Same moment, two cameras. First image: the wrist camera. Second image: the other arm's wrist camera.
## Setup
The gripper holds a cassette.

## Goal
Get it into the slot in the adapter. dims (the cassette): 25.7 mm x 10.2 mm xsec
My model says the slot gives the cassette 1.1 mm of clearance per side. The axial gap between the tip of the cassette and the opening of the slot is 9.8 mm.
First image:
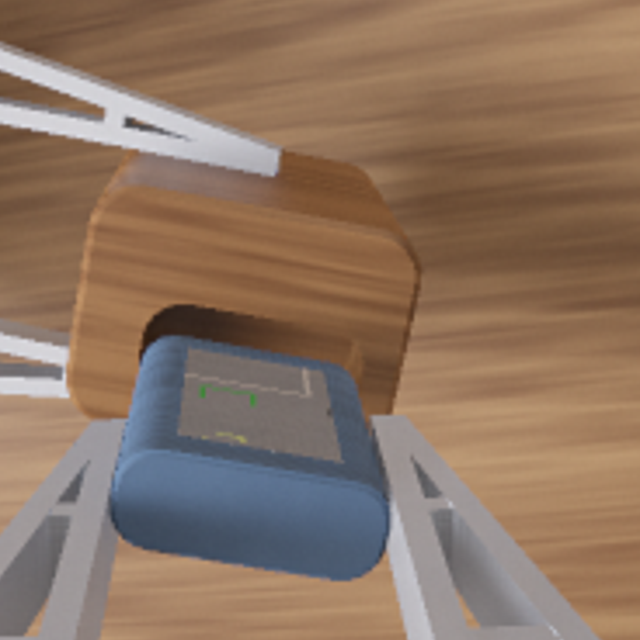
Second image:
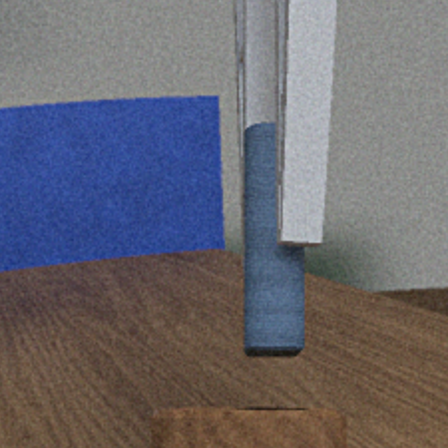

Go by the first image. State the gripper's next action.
It's lined up and straight, so push it straight in.

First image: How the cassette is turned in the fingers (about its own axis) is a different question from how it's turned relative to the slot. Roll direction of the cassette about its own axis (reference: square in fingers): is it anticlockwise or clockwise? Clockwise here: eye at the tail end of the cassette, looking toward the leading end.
Clockwise

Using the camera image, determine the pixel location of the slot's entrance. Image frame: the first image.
(251, 364)

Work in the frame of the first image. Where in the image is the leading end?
(247, 388)

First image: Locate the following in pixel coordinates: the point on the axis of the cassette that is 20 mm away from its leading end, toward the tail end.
(249, 447)

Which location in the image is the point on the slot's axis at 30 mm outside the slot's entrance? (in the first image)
(254, 446)

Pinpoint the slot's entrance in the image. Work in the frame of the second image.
(271, 408)

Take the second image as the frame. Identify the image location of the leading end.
(272, 354)

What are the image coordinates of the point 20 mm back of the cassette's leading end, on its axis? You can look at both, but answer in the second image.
(272, 244)

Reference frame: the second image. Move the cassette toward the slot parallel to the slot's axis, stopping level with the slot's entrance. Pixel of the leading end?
(272, 408)

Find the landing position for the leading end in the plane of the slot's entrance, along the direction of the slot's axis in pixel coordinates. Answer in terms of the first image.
(247, 364)
